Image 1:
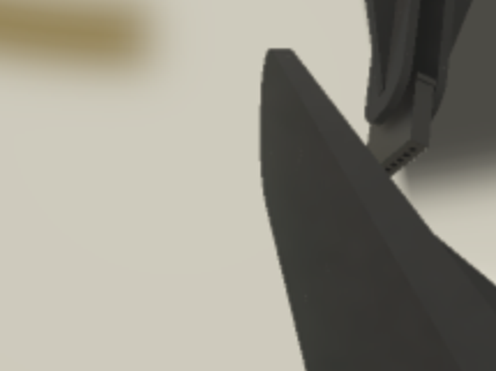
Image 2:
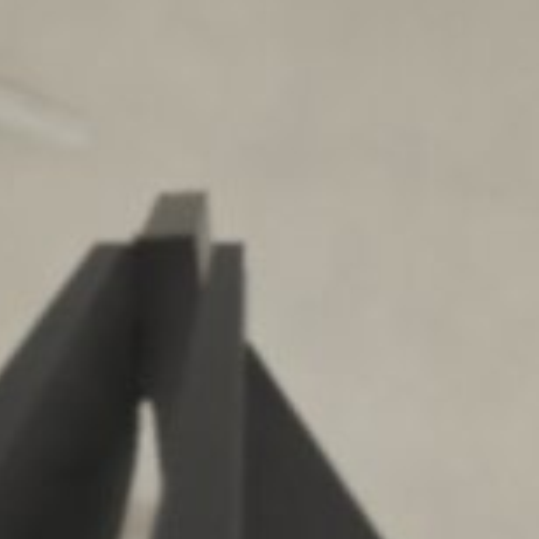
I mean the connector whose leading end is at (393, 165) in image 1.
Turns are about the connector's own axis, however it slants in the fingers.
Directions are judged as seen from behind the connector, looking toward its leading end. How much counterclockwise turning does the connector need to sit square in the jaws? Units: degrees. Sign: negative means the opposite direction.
-4.2
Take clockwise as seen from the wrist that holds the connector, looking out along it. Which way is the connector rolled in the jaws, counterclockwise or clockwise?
counterclockwise
